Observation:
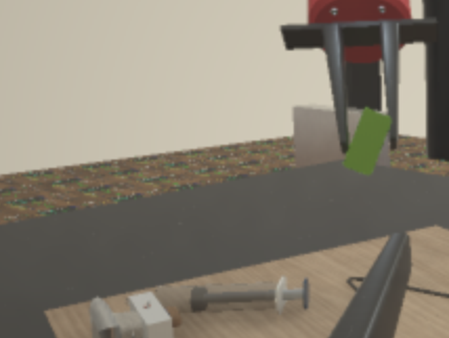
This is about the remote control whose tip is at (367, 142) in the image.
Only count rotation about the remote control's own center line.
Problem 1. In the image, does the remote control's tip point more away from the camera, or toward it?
toward
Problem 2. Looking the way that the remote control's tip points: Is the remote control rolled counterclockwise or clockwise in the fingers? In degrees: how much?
26° counterclockwise
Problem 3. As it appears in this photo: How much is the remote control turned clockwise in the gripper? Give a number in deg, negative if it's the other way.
26
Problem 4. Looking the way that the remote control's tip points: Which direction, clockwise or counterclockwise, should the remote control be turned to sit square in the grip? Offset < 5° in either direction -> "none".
clockwise
